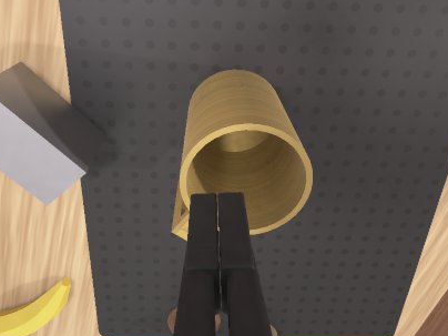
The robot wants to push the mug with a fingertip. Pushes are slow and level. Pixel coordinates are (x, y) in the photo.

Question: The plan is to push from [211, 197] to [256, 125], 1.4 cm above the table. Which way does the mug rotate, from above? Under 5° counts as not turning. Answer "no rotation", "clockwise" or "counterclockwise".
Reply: counterclockwise
